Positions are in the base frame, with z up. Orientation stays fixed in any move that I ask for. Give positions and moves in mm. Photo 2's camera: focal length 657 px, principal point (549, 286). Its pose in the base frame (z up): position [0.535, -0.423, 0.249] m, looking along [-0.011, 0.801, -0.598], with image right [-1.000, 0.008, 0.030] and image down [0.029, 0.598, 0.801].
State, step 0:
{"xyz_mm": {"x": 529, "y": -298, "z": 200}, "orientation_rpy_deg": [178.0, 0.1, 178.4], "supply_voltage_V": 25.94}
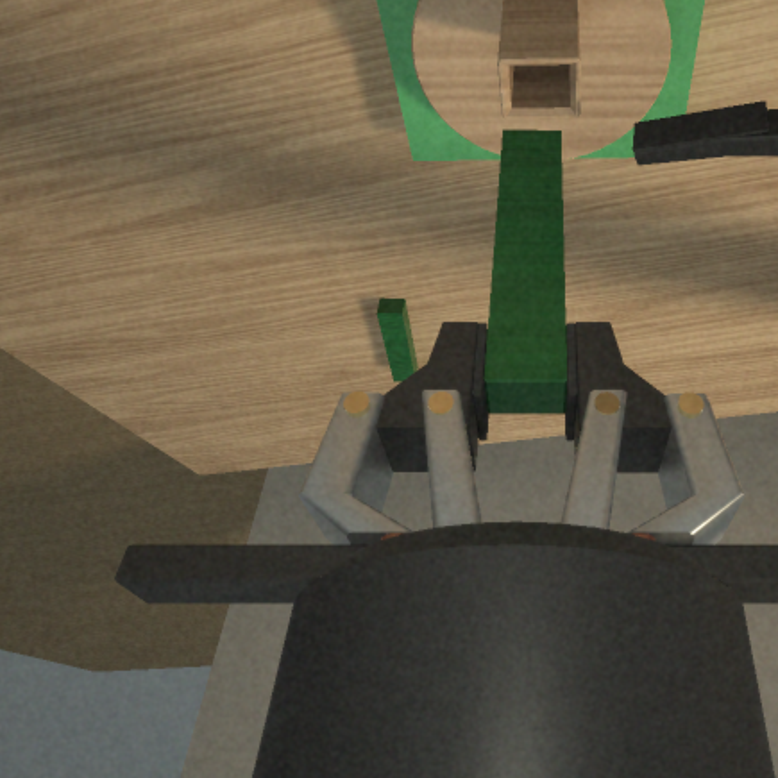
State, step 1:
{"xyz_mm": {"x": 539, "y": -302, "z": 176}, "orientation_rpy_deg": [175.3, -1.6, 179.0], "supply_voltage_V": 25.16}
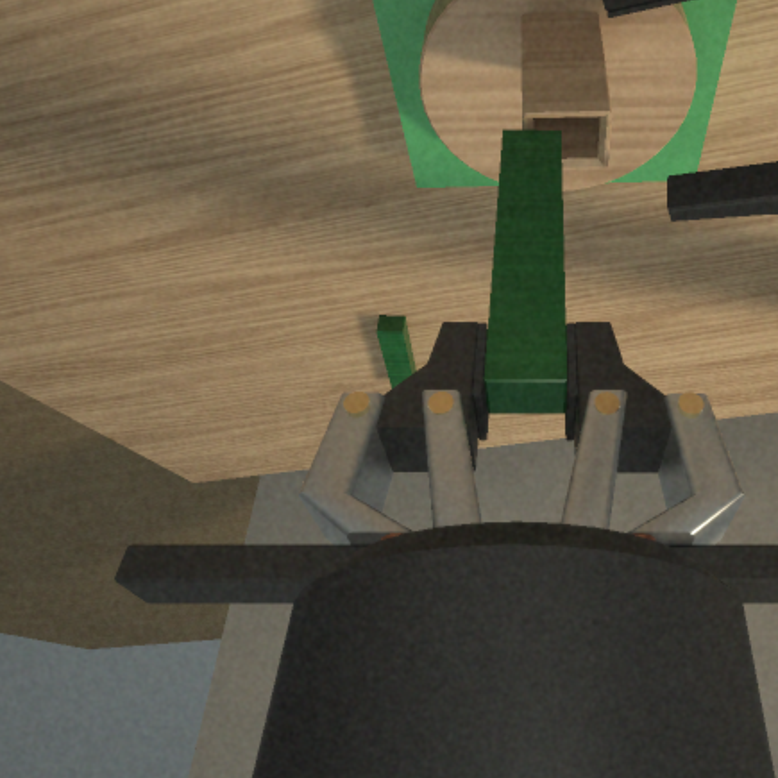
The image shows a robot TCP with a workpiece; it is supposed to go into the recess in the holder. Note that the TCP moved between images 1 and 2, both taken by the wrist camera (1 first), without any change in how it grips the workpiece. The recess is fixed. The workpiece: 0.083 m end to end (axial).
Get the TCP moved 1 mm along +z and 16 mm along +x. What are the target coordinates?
{"x": 555, "y": -302, "z": 177}
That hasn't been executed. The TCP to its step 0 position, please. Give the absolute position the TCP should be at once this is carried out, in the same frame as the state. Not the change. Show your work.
Now at {"x": 539, "y": -302, "z": 176}
Move by {"x": -10, "y": 4, "z": 24}
x: 539 - 10 = 529
y: -302 + 4 = -298
z: 176 + 24 = 200
So: {"x": 529, "y": -298, "z": 200}
